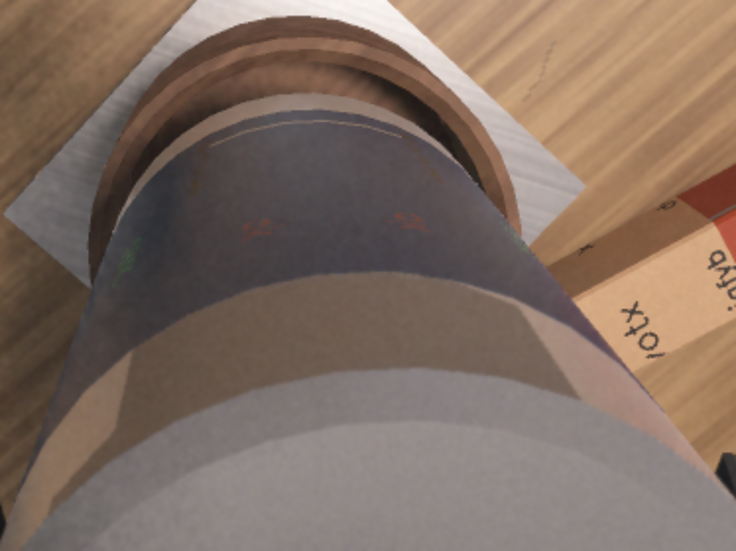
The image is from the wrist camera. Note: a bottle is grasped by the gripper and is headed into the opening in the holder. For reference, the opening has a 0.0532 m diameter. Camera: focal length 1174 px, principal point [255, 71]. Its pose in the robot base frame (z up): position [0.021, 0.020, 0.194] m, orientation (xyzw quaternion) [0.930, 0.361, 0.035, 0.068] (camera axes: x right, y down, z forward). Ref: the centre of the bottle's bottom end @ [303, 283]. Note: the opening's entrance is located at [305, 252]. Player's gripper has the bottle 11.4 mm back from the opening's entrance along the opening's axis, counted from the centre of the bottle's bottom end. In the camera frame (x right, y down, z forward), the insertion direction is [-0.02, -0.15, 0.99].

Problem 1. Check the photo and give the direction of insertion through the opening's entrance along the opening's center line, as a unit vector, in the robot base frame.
[0.00, 0.00, -1.00]

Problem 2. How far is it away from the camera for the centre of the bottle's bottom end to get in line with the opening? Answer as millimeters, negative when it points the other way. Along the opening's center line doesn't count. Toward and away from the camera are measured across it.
0

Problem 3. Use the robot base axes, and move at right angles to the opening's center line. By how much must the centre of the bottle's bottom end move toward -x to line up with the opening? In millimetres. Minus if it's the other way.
0

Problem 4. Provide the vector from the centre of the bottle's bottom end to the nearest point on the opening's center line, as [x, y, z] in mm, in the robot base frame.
[0.3, 1.0, 0.0]

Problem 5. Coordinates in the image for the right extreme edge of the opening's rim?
[493, 218]

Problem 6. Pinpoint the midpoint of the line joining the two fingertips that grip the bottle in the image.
[354, 506]

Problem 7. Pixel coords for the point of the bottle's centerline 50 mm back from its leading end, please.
[335, 472]

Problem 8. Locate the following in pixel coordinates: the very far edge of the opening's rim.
[337, 429]

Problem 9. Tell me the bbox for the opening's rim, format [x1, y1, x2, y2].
[114, 64, 494, 431]

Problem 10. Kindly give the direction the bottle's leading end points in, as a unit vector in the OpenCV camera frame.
[-0.02, -0.15, 0.99]

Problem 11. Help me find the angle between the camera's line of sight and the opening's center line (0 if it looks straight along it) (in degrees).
18°

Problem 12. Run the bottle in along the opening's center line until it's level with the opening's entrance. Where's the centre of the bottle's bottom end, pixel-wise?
[298, 256]
